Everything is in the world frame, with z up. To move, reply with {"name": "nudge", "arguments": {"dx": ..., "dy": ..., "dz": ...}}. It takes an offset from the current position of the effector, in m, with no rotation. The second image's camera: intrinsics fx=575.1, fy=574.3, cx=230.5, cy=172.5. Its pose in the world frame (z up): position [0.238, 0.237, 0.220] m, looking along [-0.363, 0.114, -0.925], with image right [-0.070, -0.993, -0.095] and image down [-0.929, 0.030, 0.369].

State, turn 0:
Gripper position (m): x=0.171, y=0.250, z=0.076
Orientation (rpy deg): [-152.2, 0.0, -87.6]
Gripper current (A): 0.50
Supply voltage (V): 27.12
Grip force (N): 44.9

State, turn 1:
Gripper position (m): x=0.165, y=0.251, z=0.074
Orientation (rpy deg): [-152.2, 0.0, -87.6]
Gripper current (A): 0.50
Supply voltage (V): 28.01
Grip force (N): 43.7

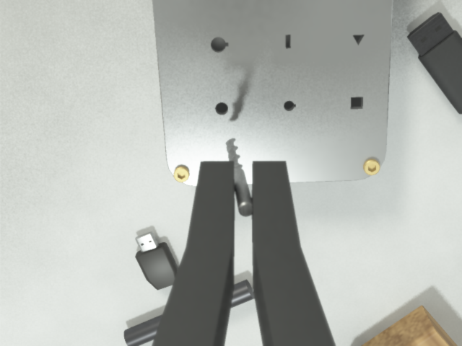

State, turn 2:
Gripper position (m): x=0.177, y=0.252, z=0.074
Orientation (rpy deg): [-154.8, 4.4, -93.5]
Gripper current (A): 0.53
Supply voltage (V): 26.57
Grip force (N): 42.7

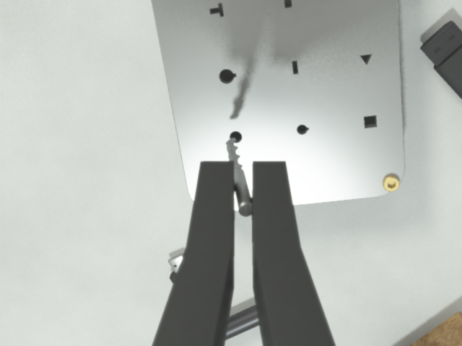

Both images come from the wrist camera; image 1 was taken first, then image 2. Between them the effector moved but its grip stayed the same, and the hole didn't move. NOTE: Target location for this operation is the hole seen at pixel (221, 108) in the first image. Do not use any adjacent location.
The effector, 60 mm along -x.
{"name": "nudge", "arguments": {"dx": -0.060, "dy": 0.000, "dz": 0.000}}

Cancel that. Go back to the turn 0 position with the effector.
{"name": "nudge", "arguments": {"dx": -0.006, "dy": -0.002, "dz": 0.002}}
